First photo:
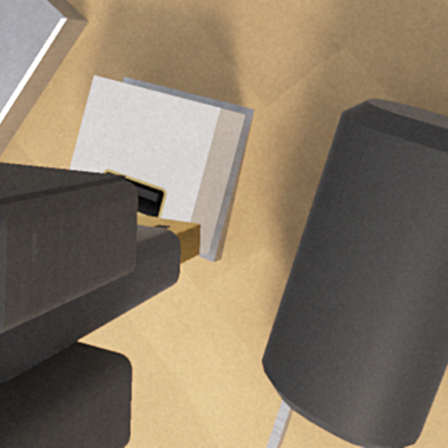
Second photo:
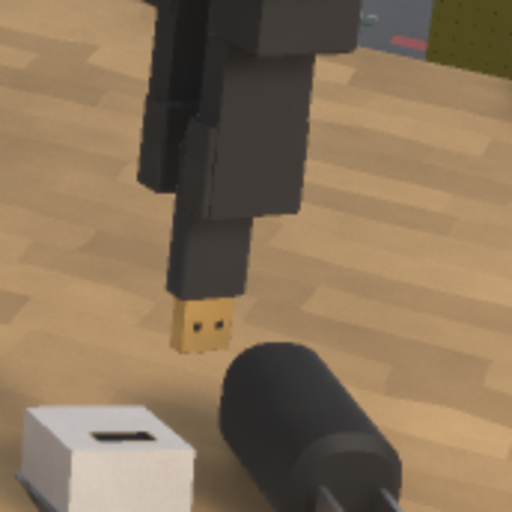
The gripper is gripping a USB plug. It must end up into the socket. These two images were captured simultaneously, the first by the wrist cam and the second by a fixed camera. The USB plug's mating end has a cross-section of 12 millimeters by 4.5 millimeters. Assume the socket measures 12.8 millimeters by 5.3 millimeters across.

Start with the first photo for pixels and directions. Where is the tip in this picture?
(162, 233)
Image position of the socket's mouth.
(131, 194)
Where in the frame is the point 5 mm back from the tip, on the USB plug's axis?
(146, 239)
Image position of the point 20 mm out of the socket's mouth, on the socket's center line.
(72, 197)
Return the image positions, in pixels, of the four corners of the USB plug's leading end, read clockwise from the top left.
(126, 212), (201, 223), (200, 255), (125, 242)
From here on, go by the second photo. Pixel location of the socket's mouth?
(123, 437)
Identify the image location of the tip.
(199, 348)
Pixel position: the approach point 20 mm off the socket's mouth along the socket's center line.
(129, 341)
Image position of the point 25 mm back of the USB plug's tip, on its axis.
(211, 232)
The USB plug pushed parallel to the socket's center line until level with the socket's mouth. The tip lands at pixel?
(193, 436)
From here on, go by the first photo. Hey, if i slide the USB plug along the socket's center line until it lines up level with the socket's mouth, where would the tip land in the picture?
(207, 224)
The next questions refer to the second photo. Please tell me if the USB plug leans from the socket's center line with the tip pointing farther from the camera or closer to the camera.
Farther
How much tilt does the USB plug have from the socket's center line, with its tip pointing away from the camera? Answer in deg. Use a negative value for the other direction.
4.6
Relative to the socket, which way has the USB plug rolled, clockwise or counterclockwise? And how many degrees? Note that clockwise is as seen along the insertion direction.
Counterclockwise, 11.9°
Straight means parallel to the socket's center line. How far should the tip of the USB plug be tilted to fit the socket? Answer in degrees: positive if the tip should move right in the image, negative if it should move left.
+2.3°
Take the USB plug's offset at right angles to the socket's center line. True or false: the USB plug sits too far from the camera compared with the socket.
True
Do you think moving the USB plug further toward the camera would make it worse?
No
